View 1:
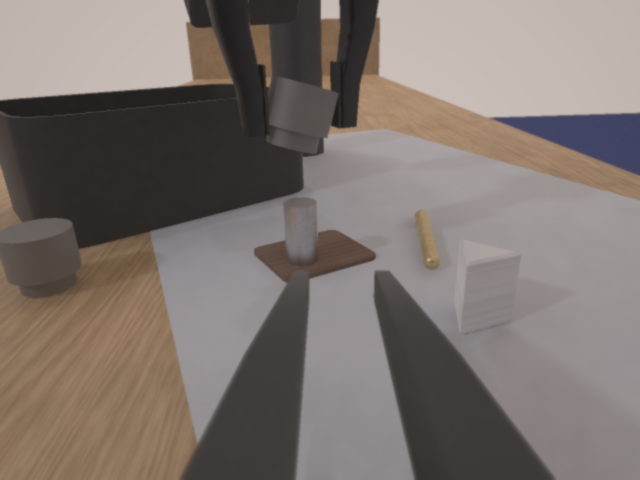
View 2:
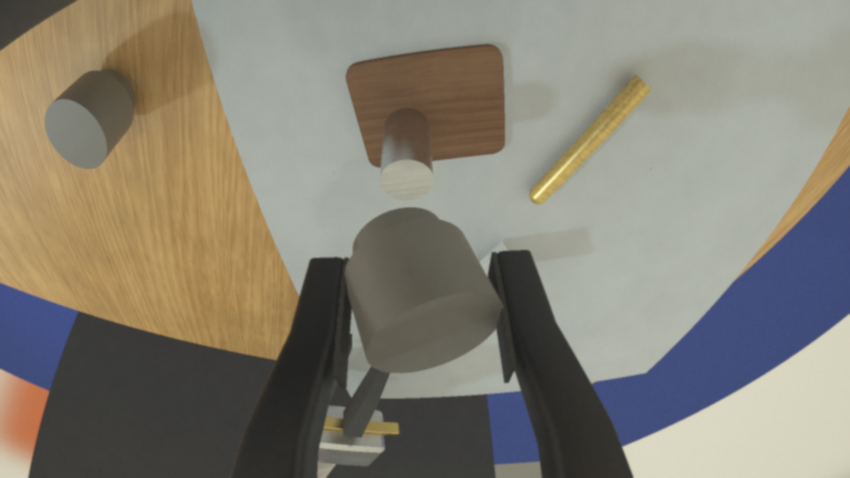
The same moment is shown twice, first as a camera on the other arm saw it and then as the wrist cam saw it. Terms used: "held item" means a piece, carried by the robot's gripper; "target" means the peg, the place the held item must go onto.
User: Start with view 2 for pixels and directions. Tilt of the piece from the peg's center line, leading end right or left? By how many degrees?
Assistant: Left, 16.8°
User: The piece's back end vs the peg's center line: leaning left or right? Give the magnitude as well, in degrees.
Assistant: Right, 16.8°
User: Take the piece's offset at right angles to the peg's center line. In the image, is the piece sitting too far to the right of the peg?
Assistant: No
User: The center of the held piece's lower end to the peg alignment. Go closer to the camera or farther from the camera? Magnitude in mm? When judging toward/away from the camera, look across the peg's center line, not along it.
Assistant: Farther, 2.6 mm
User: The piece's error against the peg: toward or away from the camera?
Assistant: Toward
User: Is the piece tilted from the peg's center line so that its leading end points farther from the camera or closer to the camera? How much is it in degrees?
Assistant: Farther, 1.3°
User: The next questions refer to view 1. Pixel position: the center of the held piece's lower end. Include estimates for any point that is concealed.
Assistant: [291, 147]
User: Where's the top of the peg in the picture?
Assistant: [299, 202]
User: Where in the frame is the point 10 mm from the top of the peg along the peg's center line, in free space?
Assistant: [299, 184]
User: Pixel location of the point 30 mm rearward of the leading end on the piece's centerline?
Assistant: [304, 86]
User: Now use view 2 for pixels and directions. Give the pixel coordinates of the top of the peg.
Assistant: [406, 181]
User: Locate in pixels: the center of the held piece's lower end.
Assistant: [398, 242]
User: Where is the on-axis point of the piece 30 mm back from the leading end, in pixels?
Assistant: [435, 334]
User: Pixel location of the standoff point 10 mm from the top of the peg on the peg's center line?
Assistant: [406, 201]
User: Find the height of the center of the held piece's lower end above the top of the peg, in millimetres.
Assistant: 28.9 mm
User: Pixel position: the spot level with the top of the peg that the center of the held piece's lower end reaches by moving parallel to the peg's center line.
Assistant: [399, 174]
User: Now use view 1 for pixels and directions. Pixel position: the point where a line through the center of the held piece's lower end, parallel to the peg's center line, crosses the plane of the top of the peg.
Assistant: [293, 201]
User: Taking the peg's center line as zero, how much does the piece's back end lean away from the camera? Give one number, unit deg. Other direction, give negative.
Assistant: +6.0
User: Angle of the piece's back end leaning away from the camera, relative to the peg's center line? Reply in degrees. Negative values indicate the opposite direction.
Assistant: +6.0
